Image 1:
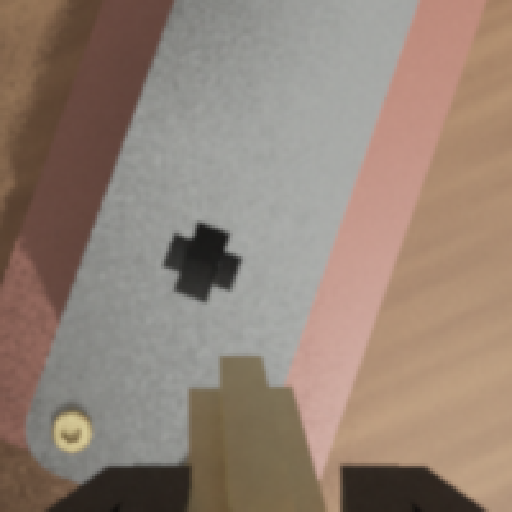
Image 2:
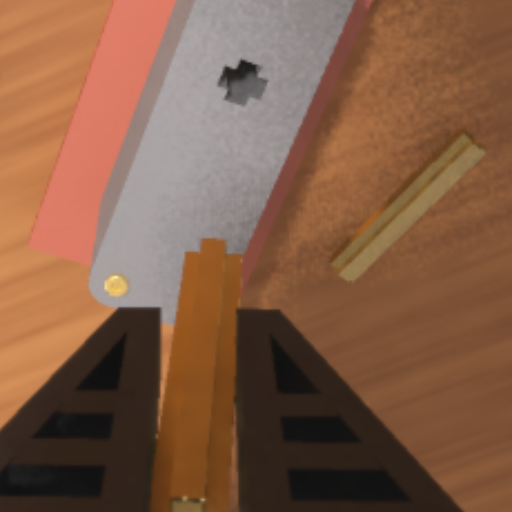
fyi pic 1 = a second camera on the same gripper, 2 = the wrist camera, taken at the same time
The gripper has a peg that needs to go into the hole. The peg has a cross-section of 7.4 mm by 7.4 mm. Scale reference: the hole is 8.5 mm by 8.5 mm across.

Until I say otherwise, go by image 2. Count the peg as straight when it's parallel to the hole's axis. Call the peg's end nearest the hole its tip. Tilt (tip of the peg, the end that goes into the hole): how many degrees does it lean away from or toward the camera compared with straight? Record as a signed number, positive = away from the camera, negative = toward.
-2°
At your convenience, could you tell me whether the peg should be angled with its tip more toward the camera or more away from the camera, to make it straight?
Away
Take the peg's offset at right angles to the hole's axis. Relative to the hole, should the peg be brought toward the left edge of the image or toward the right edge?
It should be brought toward the right edge.
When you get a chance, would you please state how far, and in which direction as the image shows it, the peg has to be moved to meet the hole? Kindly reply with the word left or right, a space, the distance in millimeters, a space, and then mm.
right 7 mm
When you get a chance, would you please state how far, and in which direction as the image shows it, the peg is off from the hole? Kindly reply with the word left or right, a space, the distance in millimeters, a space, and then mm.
left 7 mm
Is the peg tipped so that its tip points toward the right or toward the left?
Its tip points toward the right.
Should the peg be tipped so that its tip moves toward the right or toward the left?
Its tip should move toward the left.
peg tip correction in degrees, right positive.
-5
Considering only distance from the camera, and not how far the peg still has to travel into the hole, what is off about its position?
It is too far from the camera
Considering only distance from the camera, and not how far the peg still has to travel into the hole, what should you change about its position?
Move it closer to the camera
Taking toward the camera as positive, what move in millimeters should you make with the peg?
2 mm
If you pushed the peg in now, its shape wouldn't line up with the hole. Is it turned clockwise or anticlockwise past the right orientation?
It's turned anticlockwise past it.
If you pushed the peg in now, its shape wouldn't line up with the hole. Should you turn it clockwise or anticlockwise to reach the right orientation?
Turn it clockwise.
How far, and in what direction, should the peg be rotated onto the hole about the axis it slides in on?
20 degrees clockwise
